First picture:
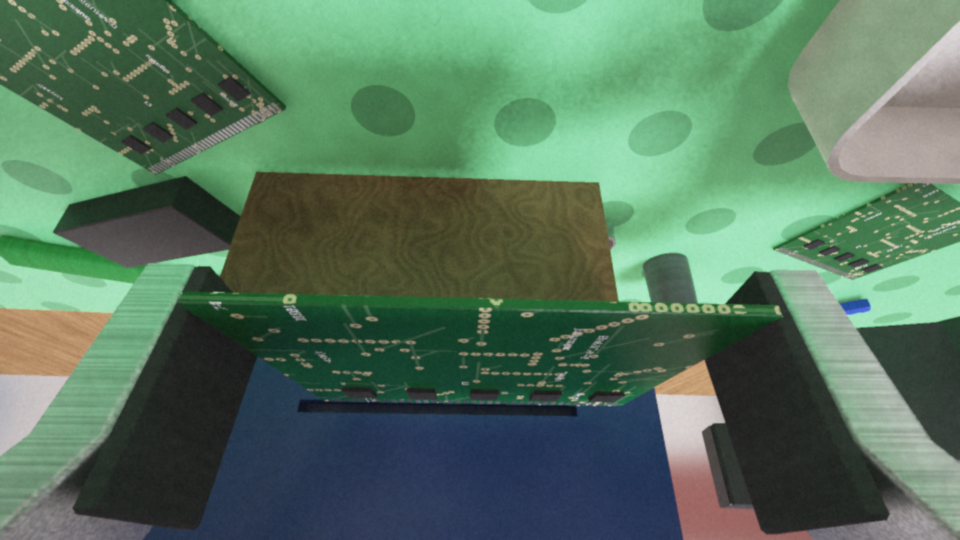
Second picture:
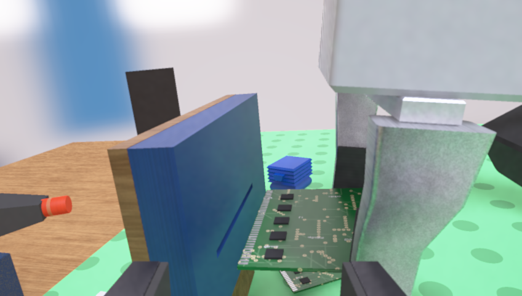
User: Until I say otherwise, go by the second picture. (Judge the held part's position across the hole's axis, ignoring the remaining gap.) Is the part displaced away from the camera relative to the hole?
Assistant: No
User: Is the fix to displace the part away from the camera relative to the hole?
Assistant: Yes
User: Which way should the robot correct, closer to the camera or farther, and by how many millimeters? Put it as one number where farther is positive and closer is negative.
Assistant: +8.5 mm
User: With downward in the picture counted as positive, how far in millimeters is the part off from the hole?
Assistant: +4.3 mm
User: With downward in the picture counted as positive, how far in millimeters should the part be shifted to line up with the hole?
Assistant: -4.3 mm
